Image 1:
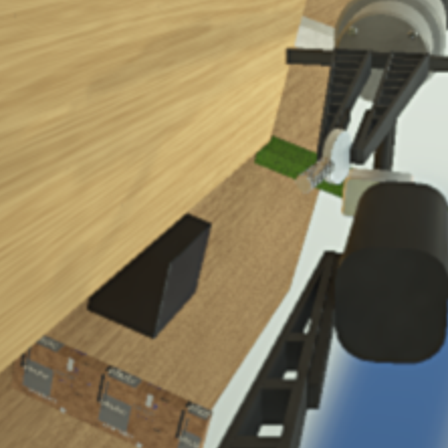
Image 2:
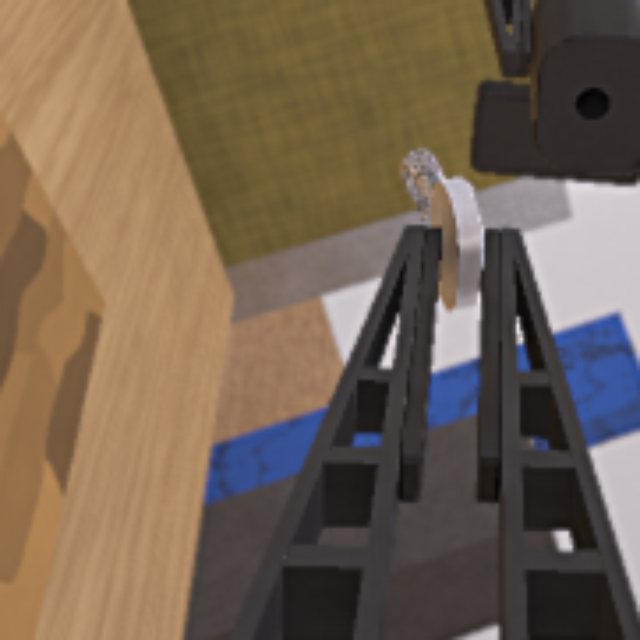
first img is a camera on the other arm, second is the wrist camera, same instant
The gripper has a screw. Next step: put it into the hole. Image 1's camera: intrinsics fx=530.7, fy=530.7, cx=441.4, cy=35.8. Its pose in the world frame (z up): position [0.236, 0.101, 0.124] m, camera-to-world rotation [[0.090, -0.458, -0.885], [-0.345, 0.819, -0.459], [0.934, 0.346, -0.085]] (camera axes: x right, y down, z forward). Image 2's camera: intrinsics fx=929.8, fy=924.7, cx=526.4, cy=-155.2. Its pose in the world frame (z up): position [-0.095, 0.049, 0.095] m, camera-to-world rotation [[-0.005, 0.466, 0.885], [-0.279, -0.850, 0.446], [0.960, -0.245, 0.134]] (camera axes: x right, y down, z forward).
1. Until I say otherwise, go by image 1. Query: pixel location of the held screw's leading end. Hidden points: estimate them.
(303, 184)

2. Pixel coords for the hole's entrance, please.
(396, 232)

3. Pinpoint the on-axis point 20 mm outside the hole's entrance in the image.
(402, 193)

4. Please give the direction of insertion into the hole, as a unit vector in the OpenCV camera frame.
[-0.01, 0.23, -0.97]

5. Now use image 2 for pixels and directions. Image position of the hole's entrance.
(592, 103)

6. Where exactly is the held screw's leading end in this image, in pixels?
(418, 164)

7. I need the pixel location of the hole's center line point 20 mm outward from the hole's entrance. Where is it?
(605, 163)

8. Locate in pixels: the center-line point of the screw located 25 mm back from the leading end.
(465, 264)

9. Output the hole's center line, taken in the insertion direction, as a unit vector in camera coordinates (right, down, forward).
[-0.03, -0.23, 0.97]

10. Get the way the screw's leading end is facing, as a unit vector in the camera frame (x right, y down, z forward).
[-0.37, -0.25, 0.89]

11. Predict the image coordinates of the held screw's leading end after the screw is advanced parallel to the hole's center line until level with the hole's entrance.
(427, 96)

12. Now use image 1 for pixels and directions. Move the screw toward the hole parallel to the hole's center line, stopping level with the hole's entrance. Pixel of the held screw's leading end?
(281, 226)

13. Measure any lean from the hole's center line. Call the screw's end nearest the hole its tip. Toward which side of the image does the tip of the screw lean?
Left

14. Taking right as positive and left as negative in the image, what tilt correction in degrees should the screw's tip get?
19°

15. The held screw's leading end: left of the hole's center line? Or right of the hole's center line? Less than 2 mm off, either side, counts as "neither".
left

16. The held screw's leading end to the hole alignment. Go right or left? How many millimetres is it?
right, 30.0 mm

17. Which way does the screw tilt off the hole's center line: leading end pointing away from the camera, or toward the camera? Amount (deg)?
away, 7°

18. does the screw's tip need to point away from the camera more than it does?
no

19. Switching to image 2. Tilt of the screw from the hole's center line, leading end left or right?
left

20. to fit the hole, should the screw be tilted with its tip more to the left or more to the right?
right
